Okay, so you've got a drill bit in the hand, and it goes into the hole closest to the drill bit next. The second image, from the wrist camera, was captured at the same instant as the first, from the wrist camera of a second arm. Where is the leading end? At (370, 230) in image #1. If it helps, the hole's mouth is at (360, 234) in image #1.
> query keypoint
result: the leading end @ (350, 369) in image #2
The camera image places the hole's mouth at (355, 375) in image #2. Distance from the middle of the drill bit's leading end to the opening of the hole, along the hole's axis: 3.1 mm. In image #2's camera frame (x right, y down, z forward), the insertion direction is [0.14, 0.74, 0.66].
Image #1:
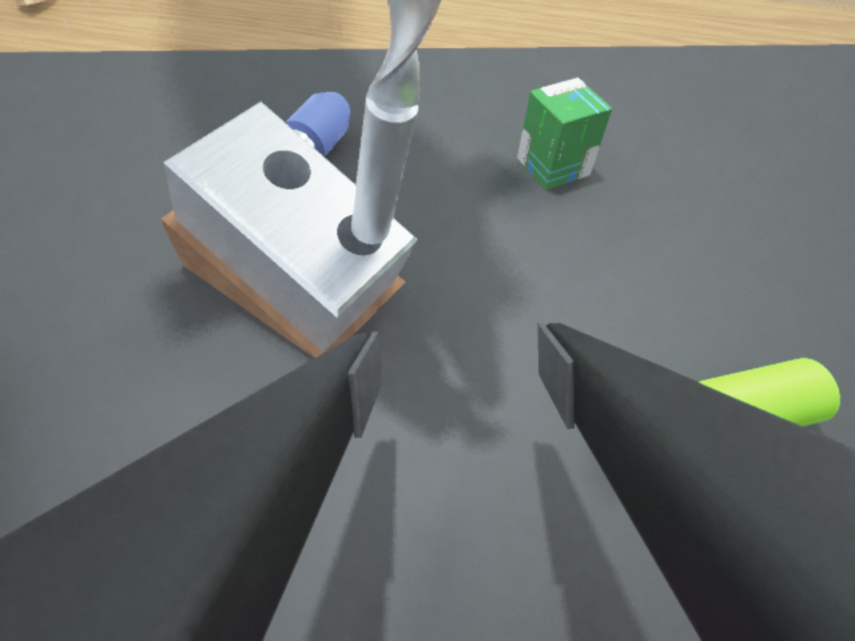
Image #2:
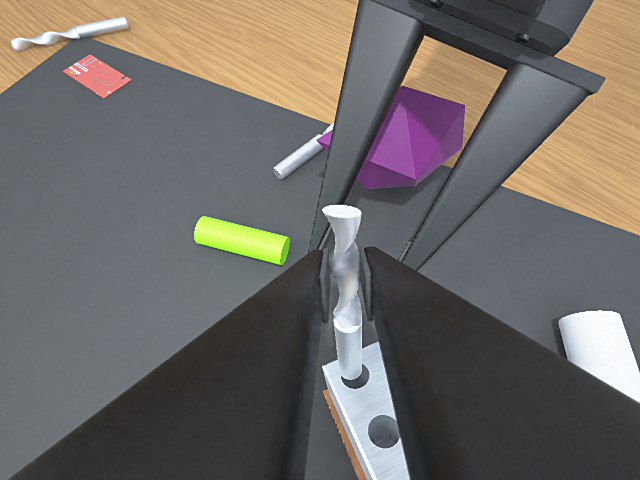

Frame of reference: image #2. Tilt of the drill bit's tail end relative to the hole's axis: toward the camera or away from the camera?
Toward

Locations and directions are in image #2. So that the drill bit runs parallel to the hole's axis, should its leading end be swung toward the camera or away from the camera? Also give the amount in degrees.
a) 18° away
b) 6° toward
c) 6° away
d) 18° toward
b

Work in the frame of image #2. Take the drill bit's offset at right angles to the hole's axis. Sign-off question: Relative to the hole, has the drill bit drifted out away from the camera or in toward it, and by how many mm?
Out away from the camera, 1.3 mm

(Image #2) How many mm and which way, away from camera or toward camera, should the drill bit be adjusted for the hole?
1.3 mm toward the camera.

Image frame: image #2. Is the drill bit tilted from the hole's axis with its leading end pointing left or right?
Left

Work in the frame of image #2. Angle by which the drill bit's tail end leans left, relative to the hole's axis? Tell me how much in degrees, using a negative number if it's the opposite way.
-3
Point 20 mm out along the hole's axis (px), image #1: (376, 191)
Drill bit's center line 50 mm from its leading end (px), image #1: (397, 73)
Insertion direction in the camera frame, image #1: [-0.29, 0.38, 0.88]
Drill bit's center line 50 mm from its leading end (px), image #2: (347, 309)
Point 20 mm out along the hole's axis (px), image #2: (350, 350)
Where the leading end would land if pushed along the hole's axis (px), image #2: (351, 372)
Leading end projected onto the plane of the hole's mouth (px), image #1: (368, 236)
